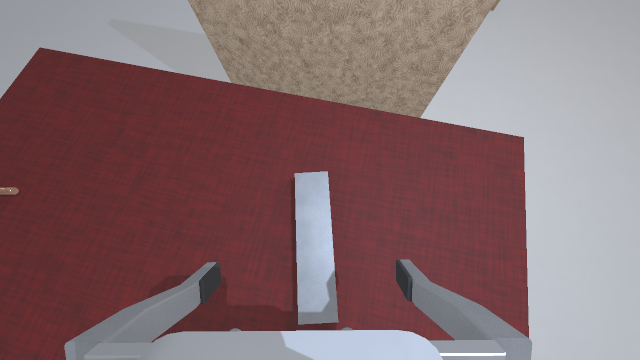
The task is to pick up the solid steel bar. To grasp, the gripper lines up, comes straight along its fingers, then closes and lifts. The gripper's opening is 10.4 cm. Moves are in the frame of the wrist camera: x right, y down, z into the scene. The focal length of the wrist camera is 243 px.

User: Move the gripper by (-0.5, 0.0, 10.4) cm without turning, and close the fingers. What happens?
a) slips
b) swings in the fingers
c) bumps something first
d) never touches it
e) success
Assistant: e

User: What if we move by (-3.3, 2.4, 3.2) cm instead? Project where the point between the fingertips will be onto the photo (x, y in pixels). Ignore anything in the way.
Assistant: (264, 288)

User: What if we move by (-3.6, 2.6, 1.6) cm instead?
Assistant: (255, 301)

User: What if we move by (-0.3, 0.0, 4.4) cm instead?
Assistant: (306, 250)

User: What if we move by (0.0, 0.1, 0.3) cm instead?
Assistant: (308, 271)

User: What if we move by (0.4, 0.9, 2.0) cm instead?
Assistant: (314, 274)

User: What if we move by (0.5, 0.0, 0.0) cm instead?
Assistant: (316, 271)

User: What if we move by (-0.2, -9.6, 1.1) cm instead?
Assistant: (306, 114)

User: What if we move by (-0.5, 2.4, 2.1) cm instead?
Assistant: (302, 294)
